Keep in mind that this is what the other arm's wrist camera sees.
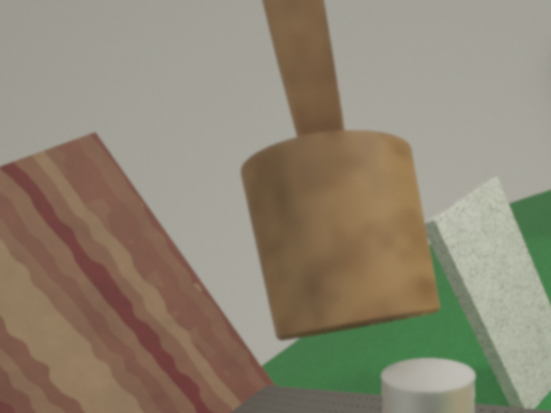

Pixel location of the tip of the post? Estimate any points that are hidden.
[428, 373]
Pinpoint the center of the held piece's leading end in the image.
[360, 326]
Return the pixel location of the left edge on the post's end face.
[381, 375]
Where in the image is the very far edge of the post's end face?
[425, 358]
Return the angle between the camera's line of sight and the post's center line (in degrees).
69
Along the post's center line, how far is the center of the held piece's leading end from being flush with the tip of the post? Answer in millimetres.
3.1 mm
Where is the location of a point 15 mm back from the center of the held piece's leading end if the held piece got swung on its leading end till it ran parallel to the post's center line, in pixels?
[350, 137]
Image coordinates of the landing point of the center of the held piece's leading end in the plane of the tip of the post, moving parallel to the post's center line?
[362, 359]
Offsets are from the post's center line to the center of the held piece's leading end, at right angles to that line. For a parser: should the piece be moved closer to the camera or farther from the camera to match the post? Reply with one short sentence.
It should be moved closer to the camera.
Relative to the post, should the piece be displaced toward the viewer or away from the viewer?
Toward the viewer
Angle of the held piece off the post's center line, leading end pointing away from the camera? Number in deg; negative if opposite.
-16
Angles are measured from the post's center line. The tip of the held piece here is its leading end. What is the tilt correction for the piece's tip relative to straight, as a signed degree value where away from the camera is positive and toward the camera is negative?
+16°
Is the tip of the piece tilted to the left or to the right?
The tip is tilted to the right.
